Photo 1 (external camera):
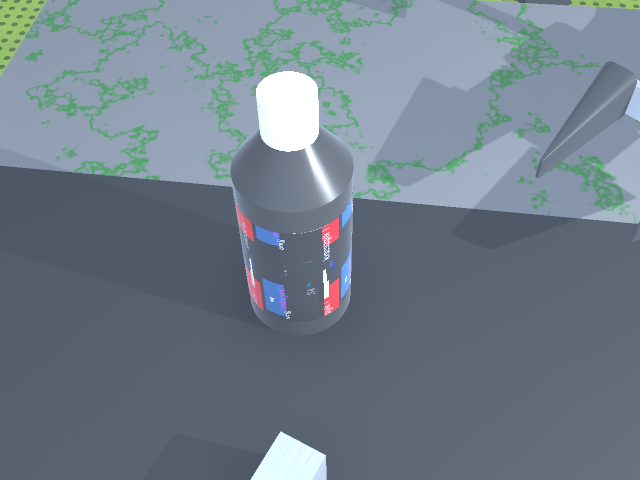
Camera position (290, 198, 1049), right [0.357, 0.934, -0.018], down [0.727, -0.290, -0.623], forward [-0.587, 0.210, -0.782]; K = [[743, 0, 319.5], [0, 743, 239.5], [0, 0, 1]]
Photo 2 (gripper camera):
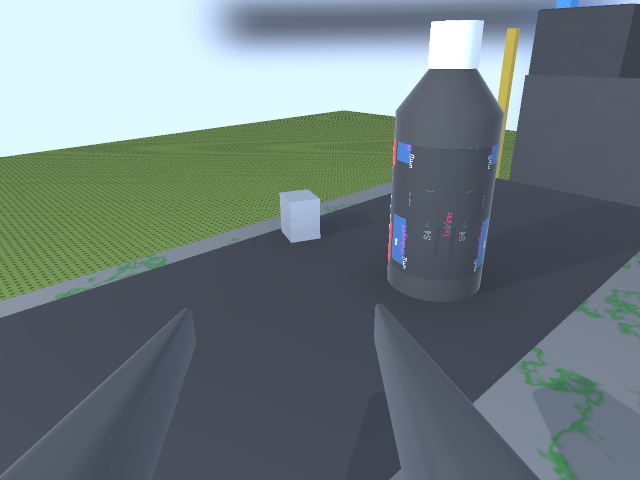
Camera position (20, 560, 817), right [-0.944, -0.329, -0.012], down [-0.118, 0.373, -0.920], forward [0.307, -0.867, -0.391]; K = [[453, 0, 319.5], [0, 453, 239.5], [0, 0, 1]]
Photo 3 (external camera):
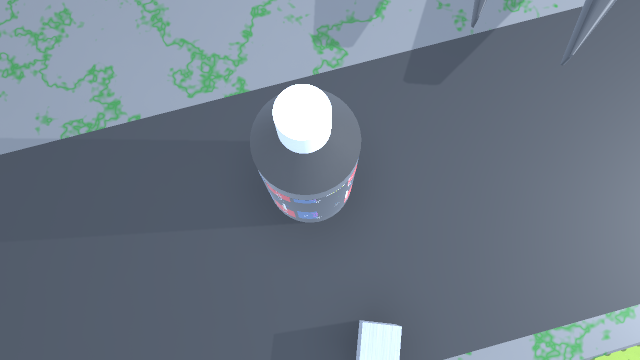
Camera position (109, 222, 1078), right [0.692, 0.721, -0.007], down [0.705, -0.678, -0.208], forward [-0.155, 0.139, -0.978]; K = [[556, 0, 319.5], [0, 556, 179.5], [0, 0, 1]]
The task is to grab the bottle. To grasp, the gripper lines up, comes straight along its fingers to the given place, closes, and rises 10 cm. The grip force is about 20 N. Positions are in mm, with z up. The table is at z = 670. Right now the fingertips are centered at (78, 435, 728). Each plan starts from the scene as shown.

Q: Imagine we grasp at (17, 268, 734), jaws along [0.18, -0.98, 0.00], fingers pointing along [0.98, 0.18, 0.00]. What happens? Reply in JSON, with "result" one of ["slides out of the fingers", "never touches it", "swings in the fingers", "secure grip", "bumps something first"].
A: {"result": "slides out of the fingers"}

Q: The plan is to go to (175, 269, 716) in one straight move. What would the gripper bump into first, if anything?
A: Nothing
